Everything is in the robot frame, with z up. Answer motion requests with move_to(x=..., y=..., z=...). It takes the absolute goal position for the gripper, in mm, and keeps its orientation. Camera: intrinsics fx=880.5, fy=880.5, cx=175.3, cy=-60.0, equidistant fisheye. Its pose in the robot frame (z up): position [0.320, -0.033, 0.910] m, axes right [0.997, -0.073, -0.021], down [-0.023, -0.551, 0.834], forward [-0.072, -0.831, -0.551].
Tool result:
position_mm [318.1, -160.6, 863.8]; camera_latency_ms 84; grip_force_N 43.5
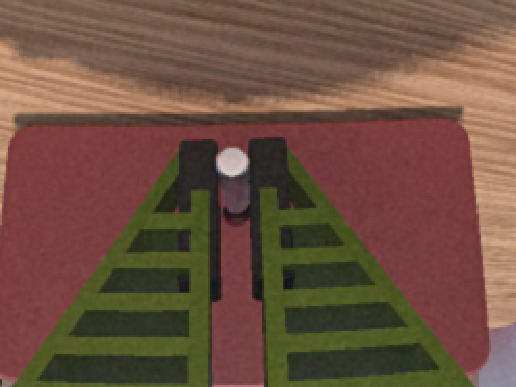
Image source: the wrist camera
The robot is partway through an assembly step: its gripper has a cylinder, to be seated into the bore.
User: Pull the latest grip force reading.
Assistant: 43.5 N
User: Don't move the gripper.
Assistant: move_to(x=318.1, y=-160.6, z=863.8)
